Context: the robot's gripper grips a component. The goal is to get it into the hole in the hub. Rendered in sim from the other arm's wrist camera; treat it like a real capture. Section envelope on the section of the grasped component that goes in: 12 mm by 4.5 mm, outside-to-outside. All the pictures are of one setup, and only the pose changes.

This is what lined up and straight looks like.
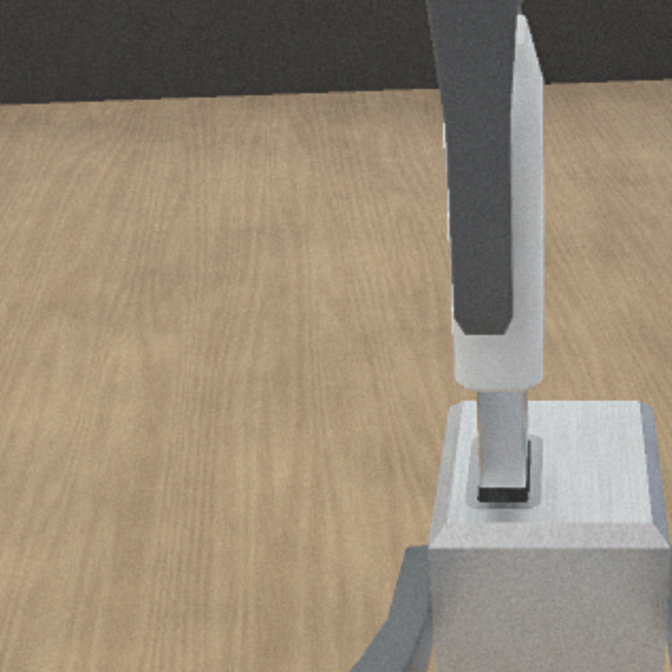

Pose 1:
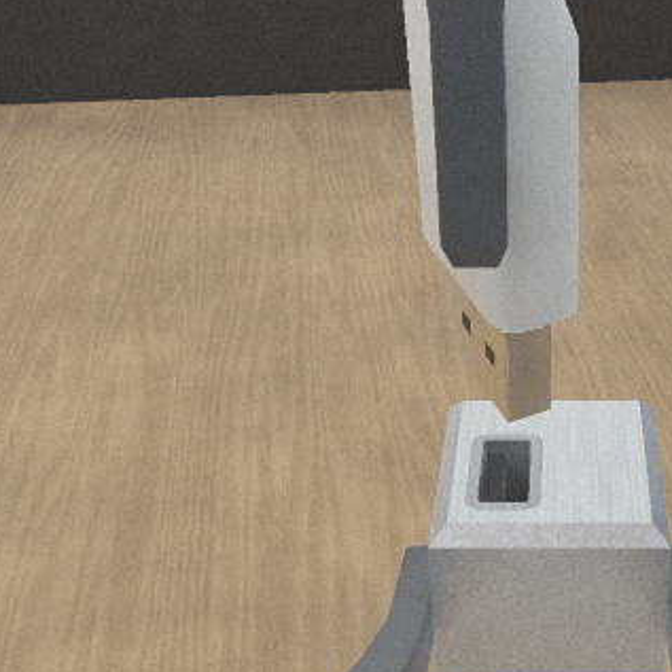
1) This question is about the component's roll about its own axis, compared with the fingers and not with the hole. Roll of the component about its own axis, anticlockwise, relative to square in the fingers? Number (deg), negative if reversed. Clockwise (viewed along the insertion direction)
26.3

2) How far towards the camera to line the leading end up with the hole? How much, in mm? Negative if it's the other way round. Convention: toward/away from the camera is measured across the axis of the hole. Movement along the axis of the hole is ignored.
-4

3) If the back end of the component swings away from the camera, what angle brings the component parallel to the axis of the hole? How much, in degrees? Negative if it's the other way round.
12.1

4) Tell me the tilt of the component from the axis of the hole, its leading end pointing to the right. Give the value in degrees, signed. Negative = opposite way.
0.8

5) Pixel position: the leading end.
(503, 380)

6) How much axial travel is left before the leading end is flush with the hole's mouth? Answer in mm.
12 mm

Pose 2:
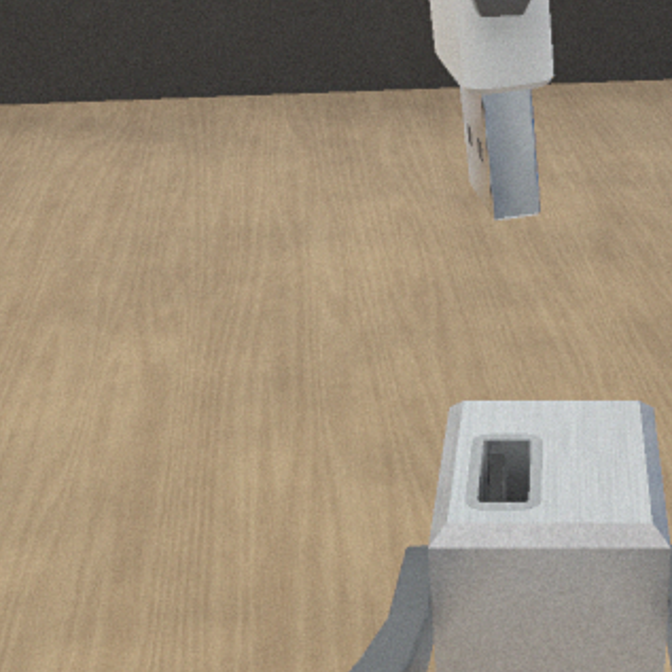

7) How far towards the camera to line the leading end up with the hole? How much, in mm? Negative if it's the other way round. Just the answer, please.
5

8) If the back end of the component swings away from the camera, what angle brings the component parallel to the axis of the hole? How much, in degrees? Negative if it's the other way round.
-1.1

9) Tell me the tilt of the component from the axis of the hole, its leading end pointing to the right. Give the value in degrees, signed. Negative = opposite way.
3.8

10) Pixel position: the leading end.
(504, 199)

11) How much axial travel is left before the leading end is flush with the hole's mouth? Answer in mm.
26 mm

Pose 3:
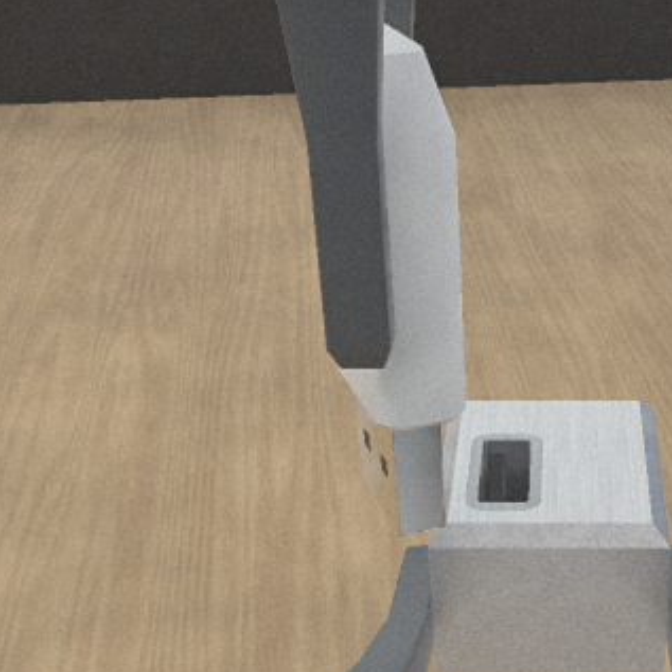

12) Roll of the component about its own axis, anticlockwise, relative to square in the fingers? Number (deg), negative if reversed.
23.5

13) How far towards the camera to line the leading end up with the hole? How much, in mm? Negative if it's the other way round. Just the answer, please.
-10

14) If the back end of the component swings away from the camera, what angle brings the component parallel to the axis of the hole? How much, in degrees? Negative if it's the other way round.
-1.3

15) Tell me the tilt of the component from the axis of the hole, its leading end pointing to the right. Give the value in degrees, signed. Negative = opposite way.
-0.1

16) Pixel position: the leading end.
(403, 501)

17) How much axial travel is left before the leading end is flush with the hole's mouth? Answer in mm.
3 mm

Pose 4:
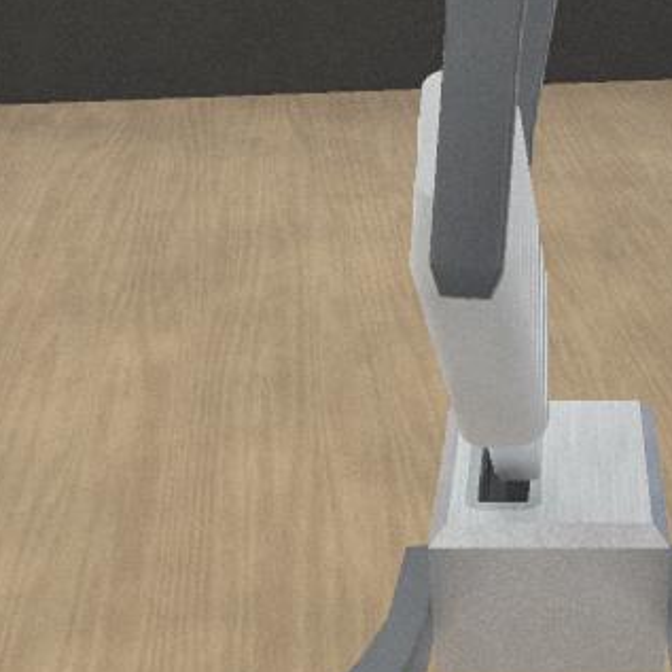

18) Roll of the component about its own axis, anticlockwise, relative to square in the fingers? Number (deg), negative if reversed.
-7.3

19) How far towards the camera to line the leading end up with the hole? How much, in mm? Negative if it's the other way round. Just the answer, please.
0

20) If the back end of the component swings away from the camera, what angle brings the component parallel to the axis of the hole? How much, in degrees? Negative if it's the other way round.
30.2

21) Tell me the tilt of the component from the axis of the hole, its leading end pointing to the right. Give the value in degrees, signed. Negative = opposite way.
6.2

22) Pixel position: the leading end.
(520, 428)

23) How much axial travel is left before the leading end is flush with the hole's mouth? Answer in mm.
5 mm

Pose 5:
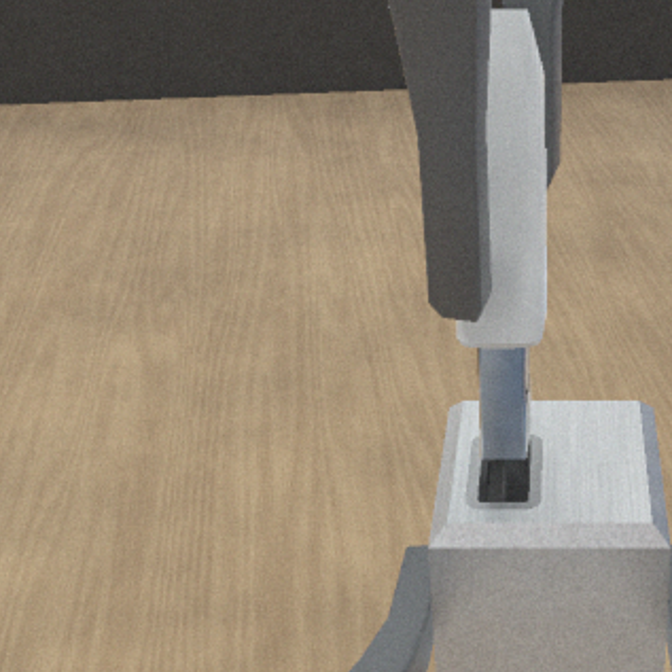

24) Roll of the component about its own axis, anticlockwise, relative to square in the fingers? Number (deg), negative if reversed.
13.0

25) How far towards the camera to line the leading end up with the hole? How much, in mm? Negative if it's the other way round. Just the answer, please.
3

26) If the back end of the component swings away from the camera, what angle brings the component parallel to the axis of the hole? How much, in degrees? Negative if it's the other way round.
-12.1

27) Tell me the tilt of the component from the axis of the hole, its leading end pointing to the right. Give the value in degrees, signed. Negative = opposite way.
-0.2

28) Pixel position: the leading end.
(506, 443)

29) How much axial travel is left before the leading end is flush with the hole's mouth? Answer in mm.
1 mm

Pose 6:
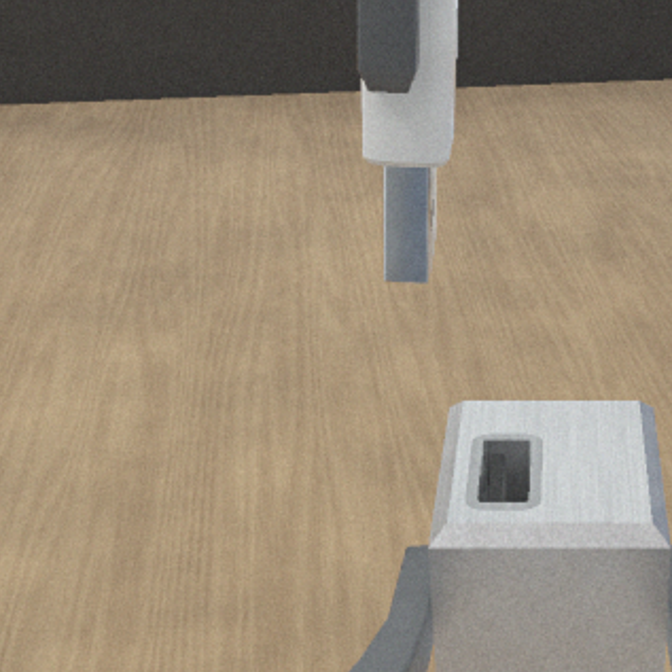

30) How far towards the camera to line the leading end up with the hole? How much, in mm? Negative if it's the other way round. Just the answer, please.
12

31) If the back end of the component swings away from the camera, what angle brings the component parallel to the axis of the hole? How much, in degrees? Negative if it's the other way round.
-5.4

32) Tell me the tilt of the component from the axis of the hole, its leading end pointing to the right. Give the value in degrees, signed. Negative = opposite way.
-3.7

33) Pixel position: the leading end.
(409, 267)

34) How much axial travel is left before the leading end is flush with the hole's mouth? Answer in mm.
17 mm

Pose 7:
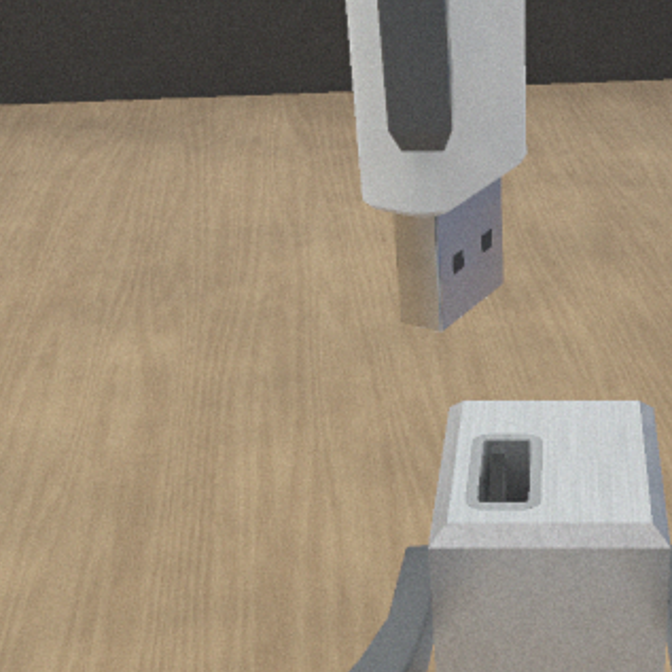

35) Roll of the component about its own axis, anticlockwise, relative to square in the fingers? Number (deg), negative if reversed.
-25.9

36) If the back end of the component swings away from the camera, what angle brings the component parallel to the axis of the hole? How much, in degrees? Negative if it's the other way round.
1.6

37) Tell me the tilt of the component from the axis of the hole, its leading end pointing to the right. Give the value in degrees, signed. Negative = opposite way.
0.0

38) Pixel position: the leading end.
(453, 304)

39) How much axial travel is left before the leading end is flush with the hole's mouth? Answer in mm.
18 mm
